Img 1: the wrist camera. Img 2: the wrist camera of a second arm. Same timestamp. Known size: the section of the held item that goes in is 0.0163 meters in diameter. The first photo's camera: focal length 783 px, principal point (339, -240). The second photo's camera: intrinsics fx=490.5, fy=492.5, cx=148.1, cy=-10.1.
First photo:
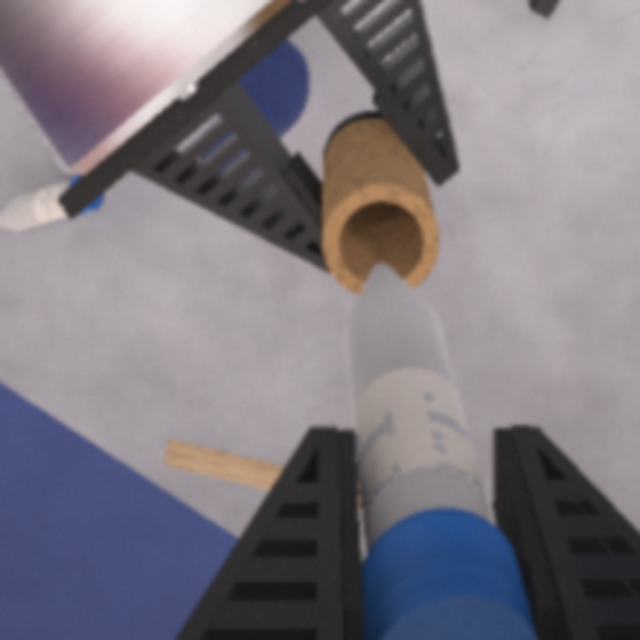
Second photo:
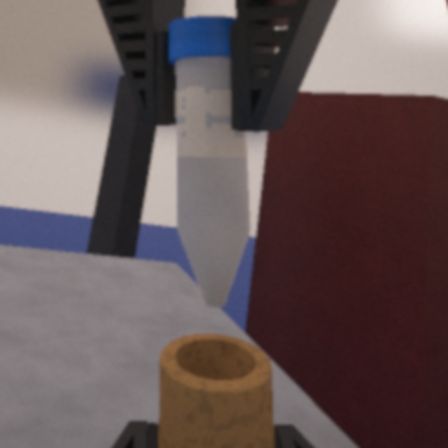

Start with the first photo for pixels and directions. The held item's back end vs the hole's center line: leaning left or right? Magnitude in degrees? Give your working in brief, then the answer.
Tip at (381, 273)
50 mm back along its center line: (434, 567)
If it were straight, that would be at (412, 548)
The difference has a component of 20.6 px right
At about 8.18 px/mm, that's 20.6 / 8.18 = 2.5 mm
Its back end leans asin(2.5 / 50) = 3° that way, so its tip points left
Answer: 3 degrees right
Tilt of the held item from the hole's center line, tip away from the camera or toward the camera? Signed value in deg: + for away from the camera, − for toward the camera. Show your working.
If it were straight, the held item would be seen about 34° from end-on
It's seen about 38° from end-on
Its back end leans 38 - 34 = 4° away from the camera, so its tip points toward the camera
Answer: -4
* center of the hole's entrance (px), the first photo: (381, 243)
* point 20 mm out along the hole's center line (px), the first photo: (390, 315)
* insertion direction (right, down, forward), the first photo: [-0.02, -0.02, 1.00]
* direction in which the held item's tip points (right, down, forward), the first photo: [-0.08, -0.07, 0.99]
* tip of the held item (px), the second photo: (215, 304)
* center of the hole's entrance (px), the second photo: (215, 358)
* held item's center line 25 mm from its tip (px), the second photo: (212, 179)
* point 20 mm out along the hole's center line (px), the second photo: (214, 254)
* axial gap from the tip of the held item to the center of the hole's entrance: 10.7 mm
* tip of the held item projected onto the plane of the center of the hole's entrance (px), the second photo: (215, 361)
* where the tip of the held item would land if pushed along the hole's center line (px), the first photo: (377, 237)
